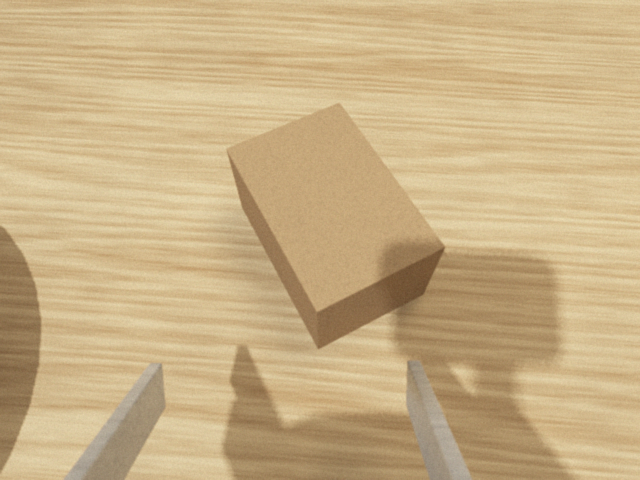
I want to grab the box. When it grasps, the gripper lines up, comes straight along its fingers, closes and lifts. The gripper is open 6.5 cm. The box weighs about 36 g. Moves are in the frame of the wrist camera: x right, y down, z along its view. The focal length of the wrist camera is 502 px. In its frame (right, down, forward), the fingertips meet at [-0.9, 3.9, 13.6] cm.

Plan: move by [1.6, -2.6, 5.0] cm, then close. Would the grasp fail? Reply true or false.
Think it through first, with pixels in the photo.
Open fingertips: [249, 274] and [425, 272]
Their height above the table: 2.0 cm
Way in: a finger hits the box at [432, 263].
Answer: true

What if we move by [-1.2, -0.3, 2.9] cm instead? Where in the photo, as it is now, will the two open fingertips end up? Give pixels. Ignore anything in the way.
[156, 349] and [354, 347]

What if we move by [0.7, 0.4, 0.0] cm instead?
[190, 397] and [430, 395]
